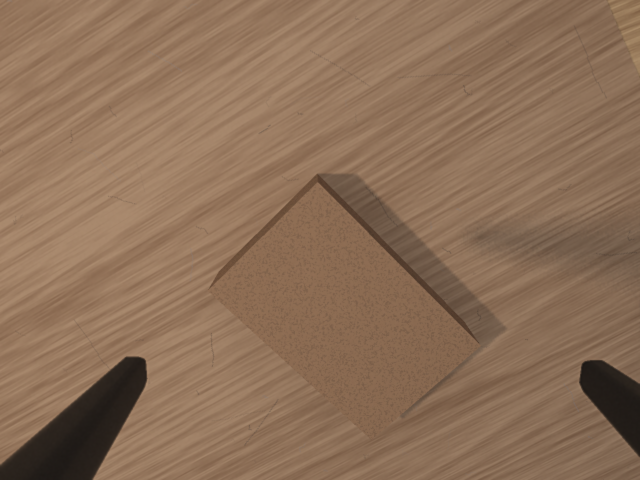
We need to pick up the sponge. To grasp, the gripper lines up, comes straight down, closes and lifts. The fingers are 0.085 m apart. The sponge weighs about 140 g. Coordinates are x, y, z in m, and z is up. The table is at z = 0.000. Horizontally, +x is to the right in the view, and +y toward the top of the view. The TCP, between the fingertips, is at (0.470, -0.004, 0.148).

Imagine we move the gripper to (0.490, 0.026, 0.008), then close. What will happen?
The fingers miss it, and close on air.

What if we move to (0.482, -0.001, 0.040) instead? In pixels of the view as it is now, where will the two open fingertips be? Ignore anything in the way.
(263, 231) and (483, 233)
